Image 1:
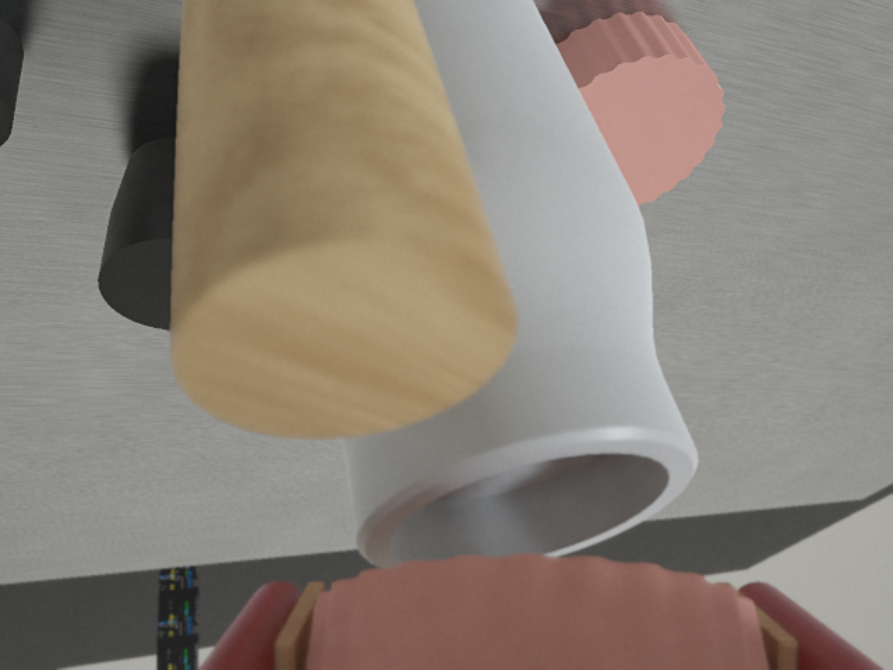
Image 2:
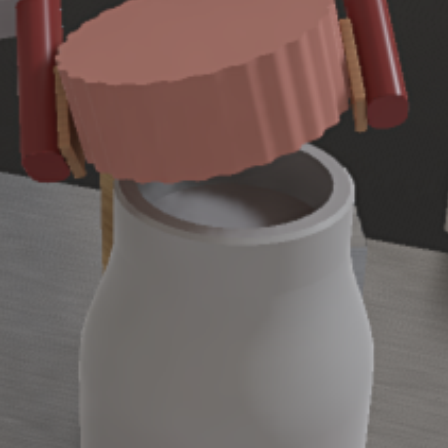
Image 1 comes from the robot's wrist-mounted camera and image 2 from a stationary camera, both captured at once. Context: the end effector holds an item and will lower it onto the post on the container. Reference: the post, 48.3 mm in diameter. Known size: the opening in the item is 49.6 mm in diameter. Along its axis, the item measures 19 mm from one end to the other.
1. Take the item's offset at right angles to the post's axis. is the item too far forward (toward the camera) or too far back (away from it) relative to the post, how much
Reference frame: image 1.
too far forward, 1.8 mm
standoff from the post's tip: 0.0133 m

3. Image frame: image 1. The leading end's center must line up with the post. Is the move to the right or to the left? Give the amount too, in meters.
right, 0.0038 m

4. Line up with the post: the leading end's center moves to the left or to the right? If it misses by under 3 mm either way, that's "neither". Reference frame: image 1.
right
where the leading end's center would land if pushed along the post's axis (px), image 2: (214, 175)
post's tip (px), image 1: (531, 519)
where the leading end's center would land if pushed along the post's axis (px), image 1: (503, 522)
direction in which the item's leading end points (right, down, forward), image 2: [0.19, 0.88, 0.44]

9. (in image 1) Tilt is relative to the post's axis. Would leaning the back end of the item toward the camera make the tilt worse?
Yes

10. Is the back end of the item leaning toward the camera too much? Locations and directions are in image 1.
Yes

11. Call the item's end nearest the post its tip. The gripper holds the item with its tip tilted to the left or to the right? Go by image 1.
The tip is tilted to the right.

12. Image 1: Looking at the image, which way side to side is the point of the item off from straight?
Right
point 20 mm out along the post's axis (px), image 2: (239, 87)
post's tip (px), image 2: (235, 178)
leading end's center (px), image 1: (529, 623)
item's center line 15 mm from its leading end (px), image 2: (199, 45)
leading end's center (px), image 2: (216, 115)

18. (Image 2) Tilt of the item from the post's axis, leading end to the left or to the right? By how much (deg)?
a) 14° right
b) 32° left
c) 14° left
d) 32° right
a

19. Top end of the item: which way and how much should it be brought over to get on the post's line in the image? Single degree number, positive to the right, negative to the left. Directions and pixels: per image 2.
14°
